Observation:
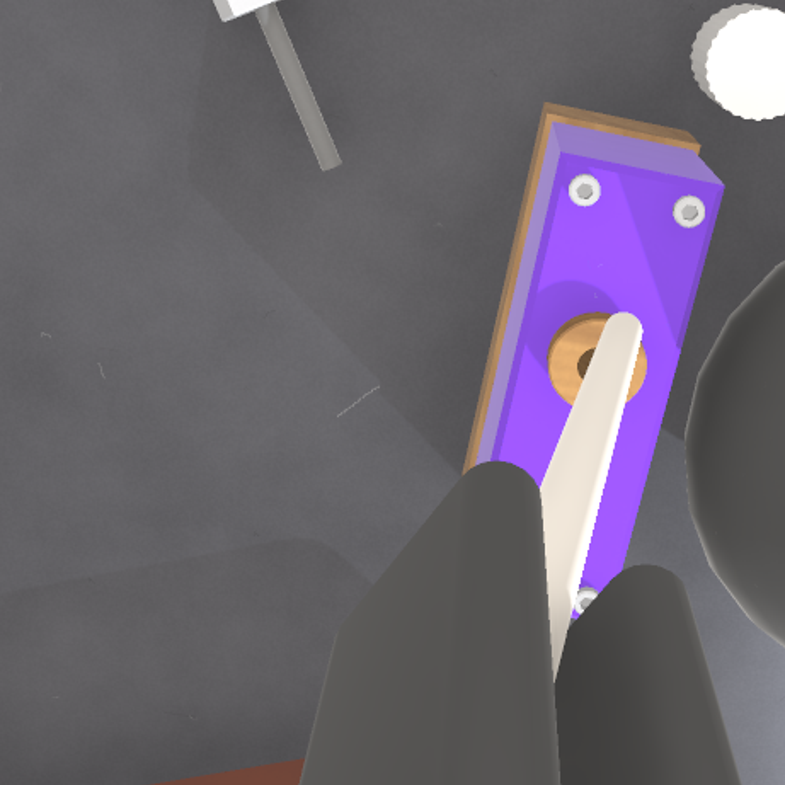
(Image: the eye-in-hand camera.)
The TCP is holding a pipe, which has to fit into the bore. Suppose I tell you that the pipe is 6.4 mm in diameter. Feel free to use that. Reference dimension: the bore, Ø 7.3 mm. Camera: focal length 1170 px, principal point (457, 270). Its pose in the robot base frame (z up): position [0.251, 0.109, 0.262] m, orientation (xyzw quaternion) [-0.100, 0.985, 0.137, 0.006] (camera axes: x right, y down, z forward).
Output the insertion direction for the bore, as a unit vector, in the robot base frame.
[0.00, 0.00, -1.00]
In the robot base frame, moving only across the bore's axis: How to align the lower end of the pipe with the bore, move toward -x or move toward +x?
+x
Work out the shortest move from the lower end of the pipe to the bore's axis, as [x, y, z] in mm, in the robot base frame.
[1.2, 10.7, 0.0]
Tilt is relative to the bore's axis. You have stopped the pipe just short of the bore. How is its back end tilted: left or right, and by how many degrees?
Left, 8°
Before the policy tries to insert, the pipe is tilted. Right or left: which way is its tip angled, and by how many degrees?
Right, 8 degrees
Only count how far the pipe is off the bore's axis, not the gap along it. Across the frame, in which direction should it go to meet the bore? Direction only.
left
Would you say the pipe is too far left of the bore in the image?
No
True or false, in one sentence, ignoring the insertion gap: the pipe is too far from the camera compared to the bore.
False, it is not too far from the camera.
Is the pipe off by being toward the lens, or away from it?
Toward the lens, 9 mm.
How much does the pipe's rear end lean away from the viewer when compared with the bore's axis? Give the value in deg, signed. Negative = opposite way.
-8
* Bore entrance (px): (597, 366)
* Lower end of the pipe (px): (623, 330)
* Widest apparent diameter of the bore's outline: 41 px
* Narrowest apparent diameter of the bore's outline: 38 px
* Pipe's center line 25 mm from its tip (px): (611, 367)
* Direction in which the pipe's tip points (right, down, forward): [0.21, -0.17, 0.96]
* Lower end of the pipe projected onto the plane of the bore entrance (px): (617, 312)
